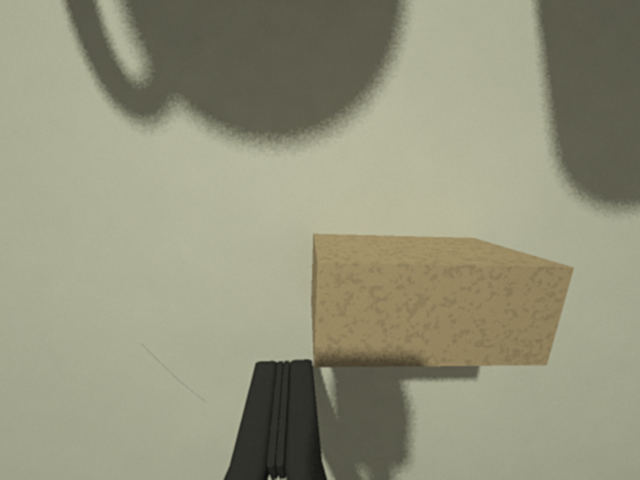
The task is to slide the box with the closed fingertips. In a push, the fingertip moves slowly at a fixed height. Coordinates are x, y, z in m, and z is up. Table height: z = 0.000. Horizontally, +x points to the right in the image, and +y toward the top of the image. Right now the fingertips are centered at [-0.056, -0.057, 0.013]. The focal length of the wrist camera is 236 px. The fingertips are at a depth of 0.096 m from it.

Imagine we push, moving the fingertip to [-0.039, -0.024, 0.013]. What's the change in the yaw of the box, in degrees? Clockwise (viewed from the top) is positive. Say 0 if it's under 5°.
21

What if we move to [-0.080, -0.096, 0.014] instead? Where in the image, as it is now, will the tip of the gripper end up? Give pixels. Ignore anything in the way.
[229, 450]

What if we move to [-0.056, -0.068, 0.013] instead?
[285, 391]
